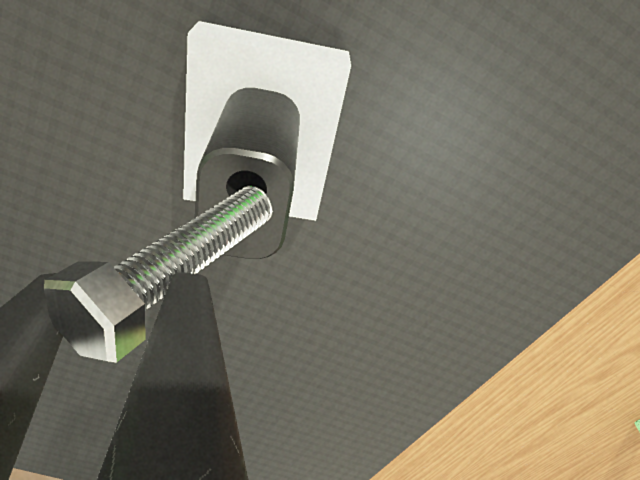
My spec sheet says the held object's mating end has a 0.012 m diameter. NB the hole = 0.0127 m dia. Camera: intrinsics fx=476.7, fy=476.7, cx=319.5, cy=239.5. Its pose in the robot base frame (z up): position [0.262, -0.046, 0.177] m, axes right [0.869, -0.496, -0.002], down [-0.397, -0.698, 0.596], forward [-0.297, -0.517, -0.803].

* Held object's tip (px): x=256, y=204
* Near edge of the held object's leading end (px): x=259, y=188
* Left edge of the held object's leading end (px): x=241, y=195
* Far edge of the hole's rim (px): x=243, y=205
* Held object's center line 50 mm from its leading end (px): x=121, y=294
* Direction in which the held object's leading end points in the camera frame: [0.48, -0.44, 0.76]
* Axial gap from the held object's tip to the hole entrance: 10.0 mm
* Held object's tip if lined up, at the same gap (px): x=242, y=205
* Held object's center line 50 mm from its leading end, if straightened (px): x=230, y=332
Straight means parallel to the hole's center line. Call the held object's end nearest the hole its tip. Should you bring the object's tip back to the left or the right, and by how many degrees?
The left, 29°
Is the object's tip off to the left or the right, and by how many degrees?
The right, 29°
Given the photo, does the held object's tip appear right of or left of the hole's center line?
Right
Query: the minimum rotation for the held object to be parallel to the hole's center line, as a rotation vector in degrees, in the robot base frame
[19, 22, 0]
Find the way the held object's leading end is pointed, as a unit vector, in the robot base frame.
[0.37, -0.32, -0.87]
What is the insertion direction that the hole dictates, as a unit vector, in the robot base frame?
[0.00, 0.00, -1.00]
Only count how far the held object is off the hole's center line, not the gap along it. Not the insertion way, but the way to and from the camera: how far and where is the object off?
1.7 mm too close to the camera
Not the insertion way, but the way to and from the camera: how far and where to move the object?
1.7 mm farther from the camera
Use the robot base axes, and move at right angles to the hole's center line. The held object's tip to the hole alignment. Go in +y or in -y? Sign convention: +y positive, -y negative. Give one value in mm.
+1.6
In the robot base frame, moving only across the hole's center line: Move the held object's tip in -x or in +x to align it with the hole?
-x
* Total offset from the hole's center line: 4.3 mm
